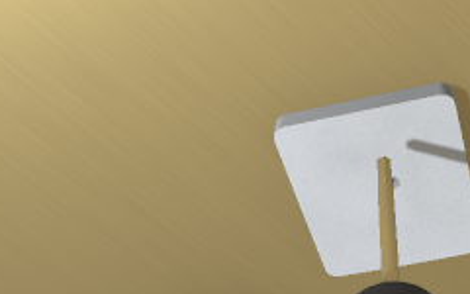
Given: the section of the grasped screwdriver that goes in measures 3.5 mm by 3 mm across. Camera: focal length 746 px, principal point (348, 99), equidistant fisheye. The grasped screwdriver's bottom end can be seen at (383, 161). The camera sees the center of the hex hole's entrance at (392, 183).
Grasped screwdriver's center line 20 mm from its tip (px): (387, 219)
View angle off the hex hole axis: 39.4°
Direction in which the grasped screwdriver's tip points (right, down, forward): [0.00, -0.55, 0.84]
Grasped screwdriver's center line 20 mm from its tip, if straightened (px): (385, 219)
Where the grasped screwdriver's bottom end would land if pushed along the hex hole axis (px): (382, 136)

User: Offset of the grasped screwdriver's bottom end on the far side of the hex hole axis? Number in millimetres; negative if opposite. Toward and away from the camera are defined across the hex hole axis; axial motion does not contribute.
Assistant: -15

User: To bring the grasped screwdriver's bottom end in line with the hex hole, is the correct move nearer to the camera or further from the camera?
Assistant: Further

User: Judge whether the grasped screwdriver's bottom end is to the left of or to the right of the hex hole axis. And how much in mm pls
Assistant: 2 mm left

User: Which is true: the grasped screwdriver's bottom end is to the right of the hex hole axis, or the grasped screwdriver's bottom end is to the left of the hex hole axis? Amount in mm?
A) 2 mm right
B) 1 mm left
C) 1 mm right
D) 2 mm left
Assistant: D

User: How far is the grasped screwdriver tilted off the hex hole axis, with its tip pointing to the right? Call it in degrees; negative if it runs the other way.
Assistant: -0.9

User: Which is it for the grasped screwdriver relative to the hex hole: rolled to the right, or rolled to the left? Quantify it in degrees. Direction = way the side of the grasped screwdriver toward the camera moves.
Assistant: Unclear from this view: probably between 3.0° right and 46.0° right. I'd look again from closer, or from another side.
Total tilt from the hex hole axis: 1.0°
